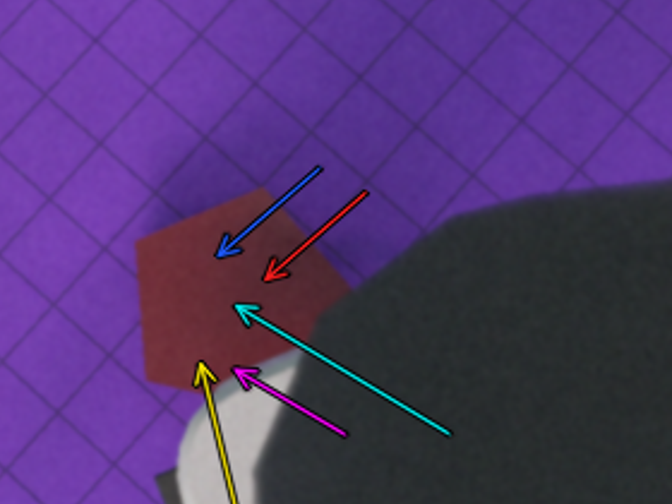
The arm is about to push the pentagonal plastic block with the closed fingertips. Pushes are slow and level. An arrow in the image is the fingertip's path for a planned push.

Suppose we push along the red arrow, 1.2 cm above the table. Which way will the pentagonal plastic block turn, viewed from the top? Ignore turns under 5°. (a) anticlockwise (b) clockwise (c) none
c
